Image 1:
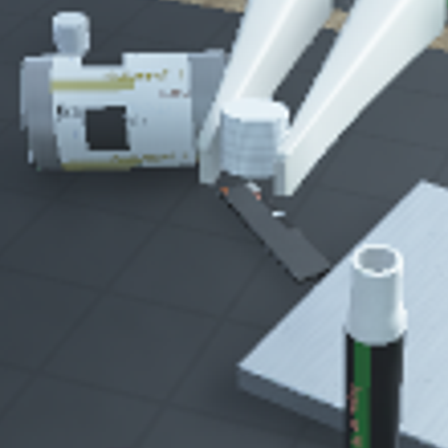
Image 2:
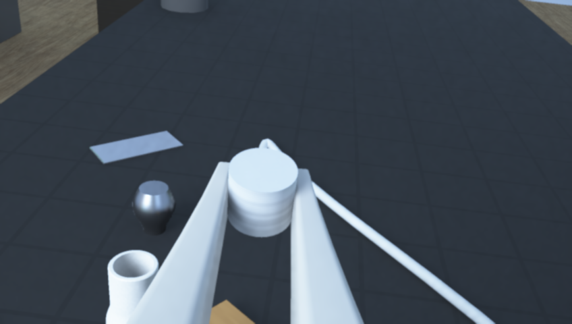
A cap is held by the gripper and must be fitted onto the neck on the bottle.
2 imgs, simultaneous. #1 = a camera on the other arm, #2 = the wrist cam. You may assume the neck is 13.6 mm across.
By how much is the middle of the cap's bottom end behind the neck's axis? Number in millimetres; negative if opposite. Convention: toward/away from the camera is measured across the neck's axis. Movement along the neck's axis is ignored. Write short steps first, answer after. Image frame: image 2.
Image 2: bottom at (259, 214), neck at (133, 264)
Image 1: bottom at (253, 165), neck at (377, 259)
Let g be the gap along the axis, d the offset away from image 2's camera, and s the offset to the right in image 2
s ≈ 33.3 mm
In image 2 it looks 10.2 mm out along the axis: 0.78 g + 0.62 d - 0.08 s = 10.2
In image 1 it looks 23.1 mm out along the axis: 0.8 g - 0.6 d + 0.05 s = 23.1
Solving: g = 21.8 mm, d = -6.7 mm
Answer: -6.7
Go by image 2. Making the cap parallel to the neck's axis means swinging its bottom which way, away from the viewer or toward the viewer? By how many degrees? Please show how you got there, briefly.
If it were straight, the cap would be seen about 56° from end-on
It's seen about 46° from end-on
Its back end leans 56 - 46 = 10° toward the viewer, so its bottom points away from the viewer
Answer: Toward, 10°
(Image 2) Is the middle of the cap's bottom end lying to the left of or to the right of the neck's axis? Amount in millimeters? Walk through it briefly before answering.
Bottom at (259, 214), neck at (133, 264)
Gap along the axis ≈ 21.8 mm
Pushed straight on, it lands at (254, 279)
Its miss has a component of 121.0 px to the right
Scale that way ≈ 3.64 px/mm
Offset = 121.0 / 3.64 = 33.2 mm
Answer: Right, 33.2 mm
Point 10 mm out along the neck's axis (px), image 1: (378, 228)
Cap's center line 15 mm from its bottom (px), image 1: (254, 110)
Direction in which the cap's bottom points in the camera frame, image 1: [-0.10, 0.87, 0.49]
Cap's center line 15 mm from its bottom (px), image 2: (263, 170)
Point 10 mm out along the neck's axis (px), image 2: (132, 235)
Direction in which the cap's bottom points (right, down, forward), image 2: [-0.09, 0.77, 0.63]
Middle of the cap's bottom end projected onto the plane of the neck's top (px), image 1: (257, 234)
